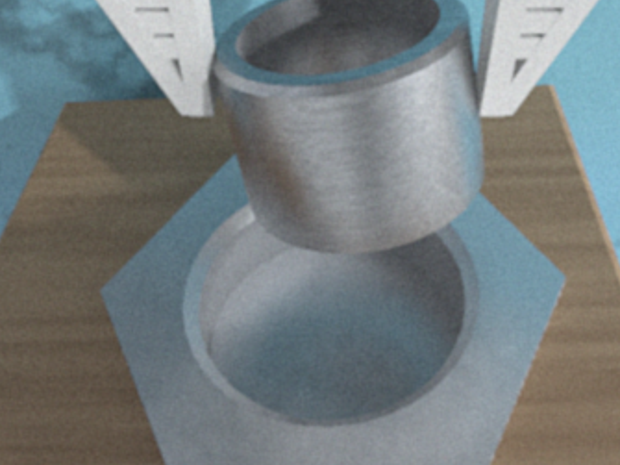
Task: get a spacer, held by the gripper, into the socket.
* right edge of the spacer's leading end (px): x=482, y=153
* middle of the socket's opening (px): x=330, y=283

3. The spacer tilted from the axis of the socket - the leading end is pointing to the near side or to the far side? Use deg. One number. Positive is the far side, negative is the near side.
-9
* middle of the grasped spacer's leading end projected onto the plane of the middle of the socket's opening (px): x=368, y=238
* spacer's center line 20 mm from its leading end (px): x=343, y=56
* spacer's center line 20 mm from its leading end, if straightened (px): x=360, y=65

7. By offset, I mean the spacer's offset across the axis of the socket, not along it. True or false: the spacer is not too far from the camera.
False

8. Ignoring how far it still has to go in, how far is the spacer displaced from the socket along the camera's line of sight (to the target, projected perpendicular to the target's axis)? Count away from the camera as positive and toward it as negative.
+8.5 mm
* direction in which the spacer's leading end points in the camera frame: [0.17, 0.88, 0.44]

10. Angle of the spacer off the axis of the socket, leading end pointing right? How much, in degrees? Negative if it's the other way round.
6
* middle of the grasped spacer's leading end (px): x=365, y=172
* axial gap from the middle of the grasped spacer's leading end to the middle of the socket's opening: 14.9 mm
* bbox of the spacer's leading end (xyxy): [249, 110, 485, 253]
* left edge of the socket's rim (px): x=197, y=292
